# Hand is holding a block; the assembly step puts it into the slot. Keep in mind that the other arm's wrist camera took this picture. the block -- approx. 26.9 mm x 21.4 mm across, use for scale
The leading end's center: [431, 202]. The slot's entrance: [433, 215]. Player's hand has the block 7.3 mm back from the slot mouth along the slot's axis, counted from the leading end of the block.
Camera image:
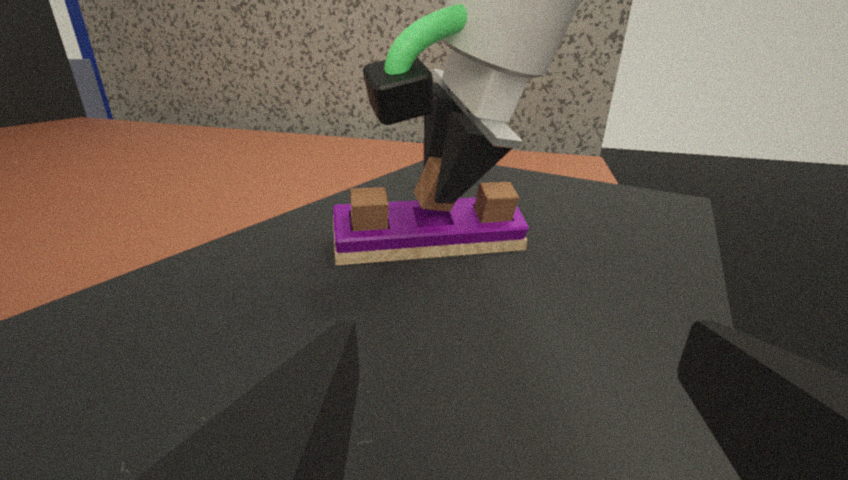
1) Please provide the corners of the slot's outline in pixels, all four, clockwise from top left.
[412, 207], [447, 205], [454, 224], [417, 227]
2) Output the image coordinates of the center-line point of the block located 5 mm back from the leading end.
[434, 197]
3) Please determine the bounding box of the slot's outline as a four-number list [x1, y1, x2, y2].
[412, 205, 454, 227]
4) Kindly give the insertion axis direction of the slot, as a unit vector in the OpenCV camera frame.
[-0.09, 0.72, 0.69]
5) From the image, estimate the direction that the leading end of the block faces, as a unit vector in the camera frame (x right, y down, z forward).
[-0.37, 0.72, 0.58]
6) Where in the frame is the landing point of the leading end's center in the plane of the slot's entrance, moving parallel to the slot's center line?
[430, 209]
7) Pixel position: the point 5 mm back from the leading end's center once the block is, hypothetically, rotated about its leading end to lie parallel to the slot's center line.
[432, 197]
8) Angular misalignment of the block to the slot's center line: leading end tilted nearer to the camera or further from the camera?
Nearer
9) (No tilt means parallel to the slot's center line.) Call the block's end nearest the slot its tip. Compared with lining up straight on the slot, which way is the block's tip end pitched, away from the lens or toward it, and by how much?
Toward the lens, 6.5°
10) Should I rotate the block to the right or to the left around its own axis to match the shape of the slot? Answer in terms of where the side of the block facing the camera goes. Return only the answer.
Left
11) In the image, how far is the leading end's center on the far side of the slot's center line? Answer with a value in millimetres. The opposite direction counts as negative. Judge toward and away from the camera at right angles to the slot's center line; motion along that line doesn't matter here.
7.8
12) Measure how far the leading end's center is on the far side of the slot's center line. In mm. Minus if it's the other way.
7.8
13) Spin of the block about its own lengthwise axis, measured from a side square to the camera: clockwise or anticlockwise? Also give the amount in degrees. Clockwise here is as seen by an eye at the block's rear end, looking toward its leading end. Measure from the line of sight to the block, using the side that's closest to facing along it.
Anticlockwise, 35.6 degrees
